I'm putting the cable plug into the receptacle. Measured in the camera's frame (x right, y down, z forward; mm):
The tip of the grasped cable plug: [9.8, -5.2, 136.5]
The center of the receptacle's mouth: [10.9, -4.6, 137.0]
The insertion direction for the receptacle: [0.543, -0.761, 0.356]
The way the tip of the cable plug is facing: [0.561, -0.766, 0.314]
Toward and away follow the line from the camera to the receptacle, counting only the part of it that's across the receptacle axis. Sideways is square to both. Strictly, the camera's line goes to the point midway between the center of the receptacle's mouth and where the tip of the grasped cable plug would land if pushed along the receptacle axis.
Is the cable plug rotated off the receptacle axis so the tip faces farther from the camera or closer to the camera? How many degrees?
Closer, 2 degrees
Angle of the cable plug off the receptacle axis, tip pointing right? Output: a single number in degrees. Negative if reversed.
1
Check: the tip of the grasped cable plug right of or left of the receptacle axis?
Left
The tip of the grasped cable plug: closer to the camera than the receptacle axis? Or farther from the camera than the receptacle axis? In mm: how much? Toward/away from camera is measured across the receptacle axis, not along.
Closer, 1 mm
